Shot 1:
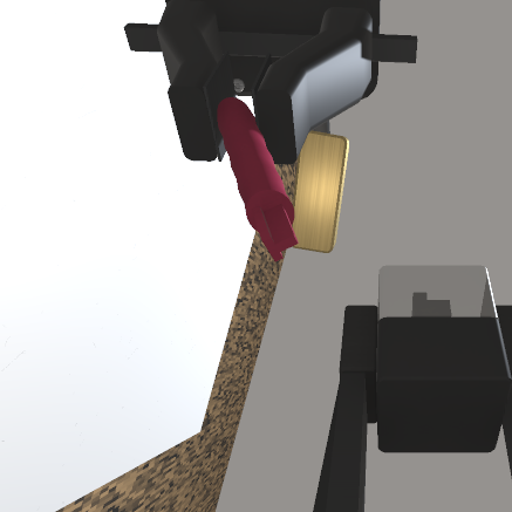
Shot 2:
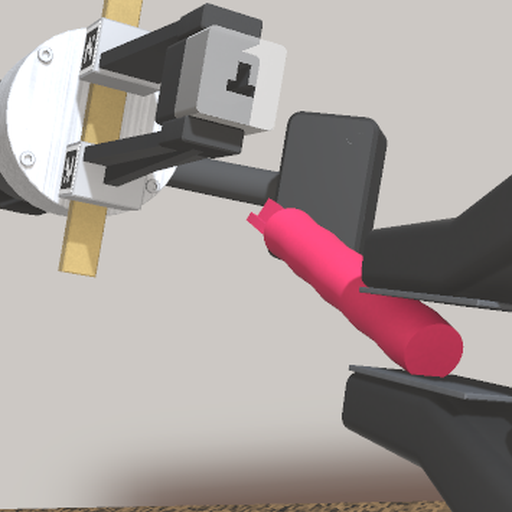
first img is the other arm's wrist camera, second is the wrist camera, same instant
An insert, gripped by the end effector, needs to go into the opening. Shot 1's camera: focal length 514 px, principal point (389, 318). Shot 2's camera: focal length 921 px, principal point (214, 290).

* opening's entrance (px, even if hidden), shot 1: (430, 306)
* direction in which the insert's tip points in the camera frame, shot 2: [-0.37, -0.41, 0.83]
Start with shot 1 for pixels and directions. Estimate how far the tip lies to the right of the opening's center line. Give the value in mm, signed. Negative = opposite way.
-31
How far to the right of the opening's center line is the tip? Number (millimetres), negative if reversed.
-31
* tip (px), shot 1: (282, 245)
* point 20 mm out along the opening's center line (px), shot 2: (284, 64)
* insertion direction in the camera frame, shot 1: [0.00, 0.69, -0.73]
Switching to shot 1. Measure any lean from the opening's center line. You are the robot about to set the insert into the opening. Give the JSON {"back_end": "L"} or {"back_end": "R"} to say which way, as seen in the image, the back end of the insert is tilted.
{"back_end": "L"}
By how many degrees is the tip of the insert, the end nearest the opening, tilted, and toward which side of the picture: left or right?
21° to the right
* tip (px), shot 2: (264, 213)
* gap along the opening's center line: 15 mm
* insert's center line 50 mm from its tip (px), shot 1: (243, 139)
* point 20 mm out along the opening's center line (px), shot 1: (425, 247)
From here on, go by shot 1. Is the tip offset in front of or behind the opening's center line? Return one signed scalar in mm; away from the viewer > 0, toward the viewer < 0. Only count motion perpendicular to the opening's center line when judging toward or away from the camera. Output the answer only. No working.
0
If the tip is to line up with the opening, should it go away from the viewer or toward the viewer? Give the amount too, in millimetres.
0 mm
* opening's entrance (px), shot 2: (242, 78)
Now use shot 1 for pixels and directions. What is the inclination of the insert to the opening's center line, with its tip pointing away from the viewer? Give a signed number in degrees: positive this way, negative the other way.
1
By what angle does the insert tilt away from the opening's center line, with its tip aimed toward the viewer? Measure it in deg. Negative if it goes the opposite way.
-1
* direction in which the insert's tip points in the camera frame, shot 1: [0.35, 0.68, -0.64]
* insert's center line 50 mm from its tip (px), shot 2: (385, 312)
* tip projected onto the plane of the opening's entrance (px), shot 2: (235, 214)
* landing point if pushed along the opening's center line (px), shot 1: (271, 291)
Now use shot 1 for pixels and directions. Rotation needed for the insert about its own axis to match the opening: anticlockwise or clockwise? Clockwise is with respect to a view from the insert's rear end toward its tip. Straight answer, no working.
anticlockwise
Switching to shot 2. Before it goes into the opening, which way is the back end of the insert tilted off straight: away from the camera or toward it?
The back end is tilted 5° toward the camera.
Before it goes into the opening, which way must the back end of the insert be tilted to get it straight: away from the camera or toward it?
The back end must be tilted 5° away from the camera.
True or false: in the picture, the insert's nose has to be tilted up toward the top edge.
False
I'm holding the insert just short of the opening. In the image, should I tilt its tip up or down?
Down
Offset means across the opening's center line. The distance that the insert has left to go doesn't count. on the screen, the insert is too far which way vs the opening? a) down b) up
a
